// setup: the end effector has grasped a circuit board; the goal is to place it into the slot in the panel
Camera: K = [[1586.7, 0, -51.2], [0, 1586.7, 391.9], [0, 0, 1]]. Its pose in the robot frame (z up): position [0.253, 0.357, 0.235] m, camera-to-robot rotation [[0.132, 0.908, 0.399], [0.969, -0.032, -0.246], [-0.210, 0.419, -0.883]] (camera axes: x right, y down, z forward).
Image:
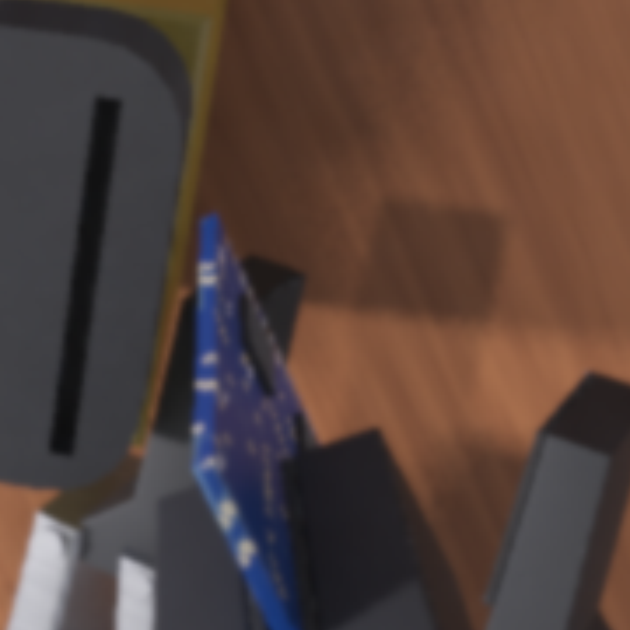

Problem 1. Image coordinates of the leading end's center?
(291, 397)
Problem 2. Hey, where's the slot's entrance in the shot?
(83, 286)
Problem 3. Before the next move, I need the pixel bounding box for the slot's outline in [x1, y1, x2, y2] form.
[48, 95, 122, 457]
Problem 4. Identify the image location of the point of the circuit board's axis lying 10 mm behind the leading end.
(295, 439)
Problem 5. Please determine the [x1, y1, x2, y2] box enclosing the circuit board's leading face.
[202, 215, 373, 564]
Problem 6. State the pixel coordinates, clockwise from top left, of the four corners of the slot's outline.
(94, 95), (122, 99), (73, 457), (48, 453)
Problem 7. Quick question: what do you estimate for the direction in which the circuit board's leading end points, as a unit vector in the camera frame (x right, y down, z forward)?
[0.15, -0.43, 0.89]
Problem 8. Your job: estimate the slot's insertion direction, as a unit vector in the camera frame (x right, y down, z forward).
[0.21, -0.42, 0.88]
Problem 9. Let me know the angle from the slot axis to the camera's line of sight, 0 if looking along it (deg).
22°
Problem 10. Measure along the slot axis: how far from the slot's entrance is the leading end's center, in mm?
19.2 mm
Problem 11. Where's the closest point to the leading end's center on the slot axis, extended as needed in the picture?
(59, 349)
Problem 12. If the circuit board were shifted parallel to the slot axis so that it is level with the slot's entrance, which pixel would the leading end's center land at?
(295, 328)
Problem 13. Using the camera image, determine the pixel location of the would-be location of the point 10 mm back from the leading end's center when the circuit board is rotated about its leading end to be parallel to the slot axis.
(289, 439)
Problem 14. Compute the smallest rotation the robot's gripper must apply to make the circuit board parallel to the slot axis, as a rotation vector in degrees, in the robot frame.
[3, -1, 0]
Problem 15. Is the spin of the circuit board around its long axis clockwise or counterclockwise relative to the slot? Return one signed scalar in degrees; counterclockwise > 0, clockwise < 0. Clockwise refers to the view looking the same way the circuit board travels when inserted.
32
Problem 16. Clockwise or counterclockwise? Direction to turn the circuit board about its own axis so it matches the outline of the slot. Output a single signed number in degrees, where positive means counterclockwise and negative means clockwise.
-32
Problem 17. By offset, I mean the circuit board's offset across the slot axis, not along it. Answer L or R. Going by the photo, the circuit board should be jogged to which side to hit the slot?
L
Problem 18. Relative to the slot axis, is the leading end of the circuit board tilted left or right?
left
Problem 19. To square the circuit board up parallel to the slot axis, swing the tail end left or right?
left
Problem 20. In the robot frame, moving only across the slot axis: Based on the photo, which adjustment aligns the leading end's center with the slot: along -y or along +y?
-y
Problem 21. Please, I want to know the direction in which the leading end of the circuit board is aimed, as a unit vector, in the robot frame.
[-0.01, -0.06, -1.00]
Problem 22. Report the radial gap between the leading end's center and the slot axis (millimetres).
25.3 mm
